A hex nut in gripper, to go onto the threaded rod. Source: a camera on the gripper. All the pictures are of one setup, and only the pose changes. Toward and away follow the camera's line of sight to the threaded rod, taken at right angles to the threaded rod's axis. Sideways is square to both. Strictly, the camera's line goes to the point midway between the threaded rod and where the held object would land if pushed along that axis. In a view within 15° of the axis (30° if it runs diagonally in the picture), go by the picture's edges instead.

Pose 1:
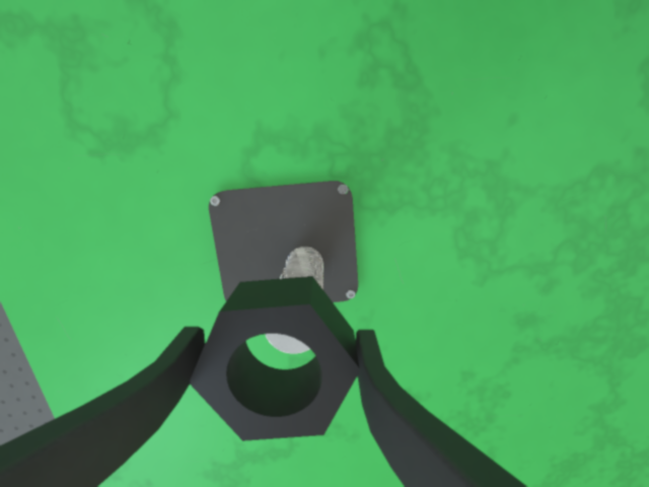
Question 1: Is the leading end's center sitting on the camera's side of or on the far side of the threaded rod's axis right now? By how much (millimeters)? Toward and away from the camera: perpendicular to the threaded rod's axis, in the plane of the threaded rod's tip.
Camera's side, 9.8 mm
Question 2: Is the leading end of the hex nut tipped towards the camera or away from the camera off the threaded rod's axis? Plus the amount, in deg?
0 degrees
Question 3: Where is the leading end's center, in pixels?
(284,335)
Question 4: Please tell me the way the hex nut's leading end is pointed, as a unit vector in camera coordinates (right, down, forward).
[0.00, -0.25, 0.97]

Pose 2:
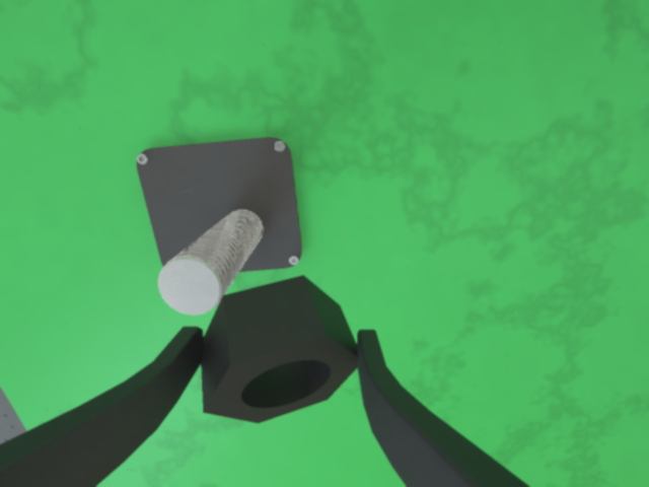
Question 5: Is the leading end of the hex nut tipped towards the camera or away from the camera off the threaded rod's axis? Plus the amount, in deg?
Towards, 12 degrees
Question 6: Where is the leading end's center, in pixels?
(273,323)
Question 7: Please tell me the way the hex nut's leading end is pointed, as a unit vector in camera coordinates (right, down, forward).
[-0.30, -0.65, 0.69]

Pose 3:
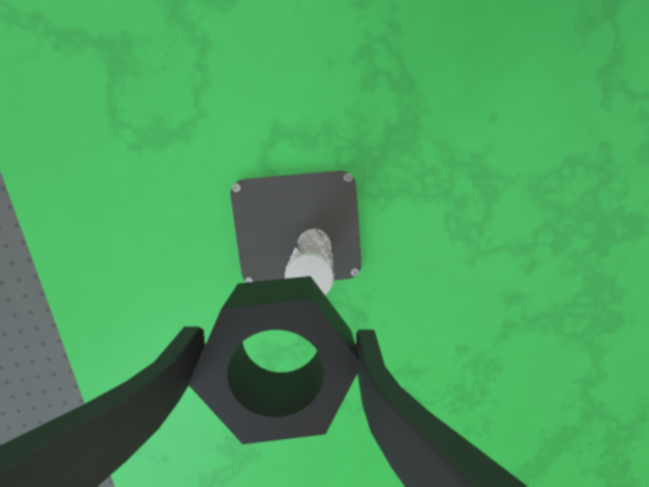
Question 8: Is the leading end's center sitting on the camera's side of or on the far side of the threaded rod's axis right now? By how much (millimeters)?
Far side, 5.1 mm
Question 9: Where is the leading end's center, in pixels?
(281,337)
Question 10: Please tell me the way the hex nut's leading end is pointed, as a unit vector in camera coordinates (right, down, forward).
[-0.06, -0.19, 0.98]

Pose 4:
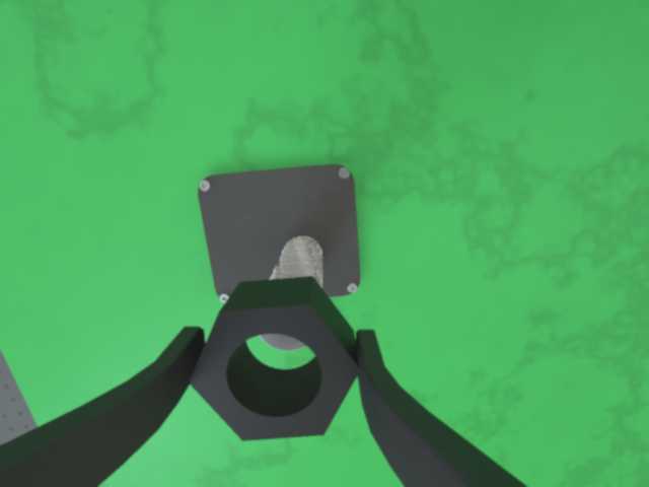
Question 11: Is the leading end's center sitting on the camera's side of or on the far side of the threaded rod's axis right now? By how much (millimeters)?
0.0 mm
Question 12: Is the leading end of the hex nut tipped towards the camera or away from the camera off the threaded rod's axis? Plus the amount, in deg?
0 degrees
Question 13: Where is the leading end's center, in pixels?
(284,335)
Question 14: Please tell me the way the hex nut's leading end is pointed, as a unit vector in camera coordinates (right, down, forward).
[0.00, -0.25, 0.97]

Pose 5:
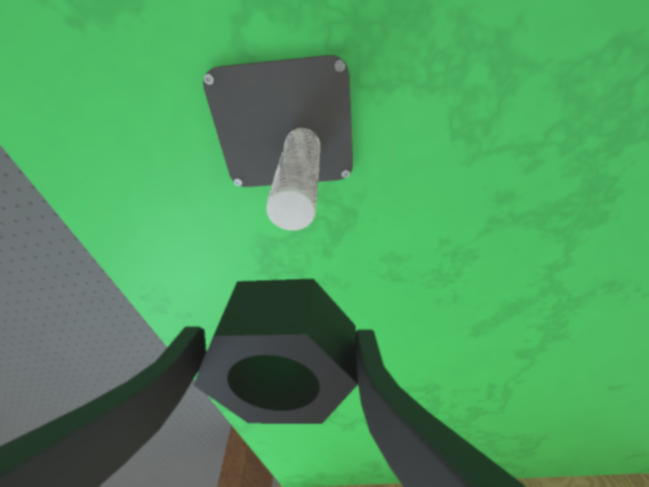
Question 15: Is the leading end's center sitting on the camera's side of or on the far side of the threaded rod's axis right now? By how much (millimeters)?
Far side, 0.6 mm
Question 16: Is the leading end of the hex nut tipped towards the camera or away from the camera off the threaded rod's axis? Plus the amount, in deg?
Away, 5 degrees
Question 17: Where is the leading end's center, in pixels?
(285,326)
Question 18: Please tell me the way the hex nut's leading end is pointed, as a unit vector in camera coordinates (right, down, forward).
[0.05, -0.55, 0.84]

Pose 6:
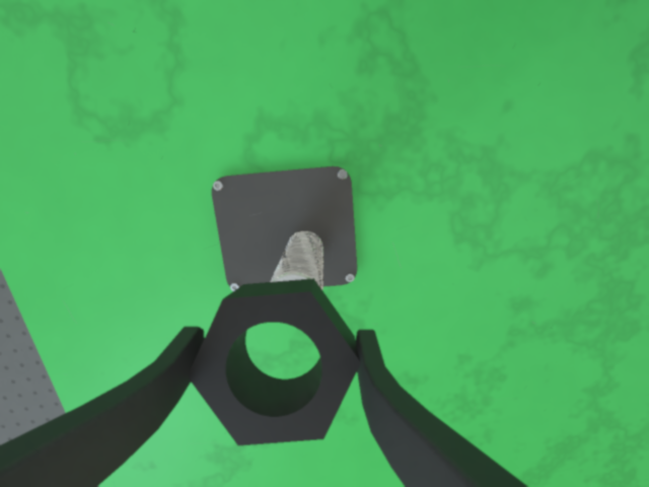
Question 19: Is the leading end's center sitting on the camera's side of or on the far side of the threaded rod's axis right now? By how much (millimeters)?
Far side, 0.1 mm
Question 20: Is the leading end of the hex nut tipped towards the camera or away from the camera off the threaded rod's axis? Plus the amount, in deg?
Away, 10 degrees
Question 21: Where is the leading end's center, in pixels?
(284,341)
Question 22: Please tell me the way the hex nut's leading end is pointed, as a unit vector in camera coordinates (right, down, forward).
[0.01, -0.06, 1.00]
